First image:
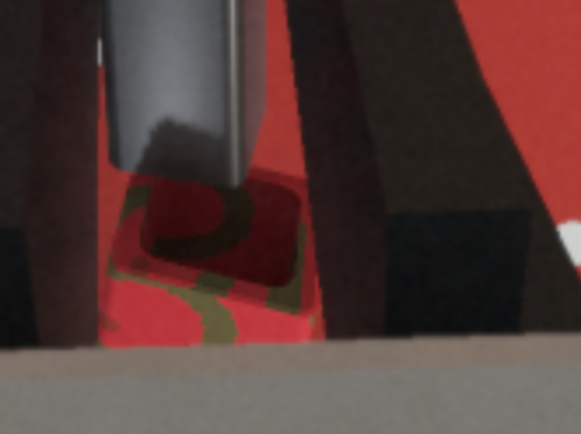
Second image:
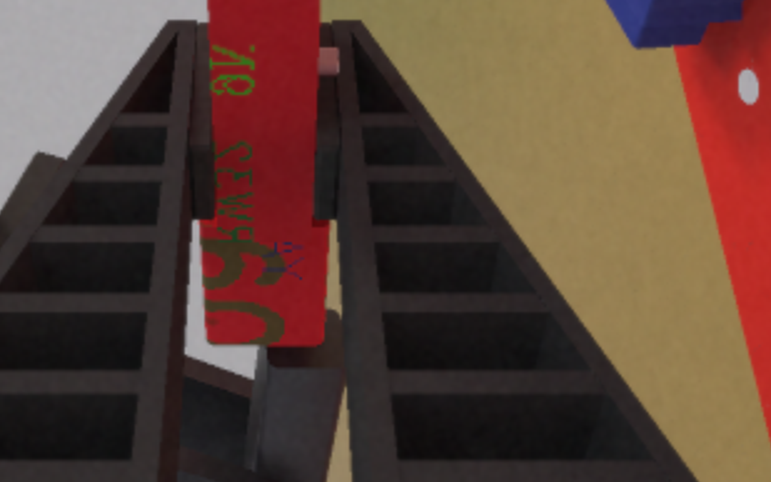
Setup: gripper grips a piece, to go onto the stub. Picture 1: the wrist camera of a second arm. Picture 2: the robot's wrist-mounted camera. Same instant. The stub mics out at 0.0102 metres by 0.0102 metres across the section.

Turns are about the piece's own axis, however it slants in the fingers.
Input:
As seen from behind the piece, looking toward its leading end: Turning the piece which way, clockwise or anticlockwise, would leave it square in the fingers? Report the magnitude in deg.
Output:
0°
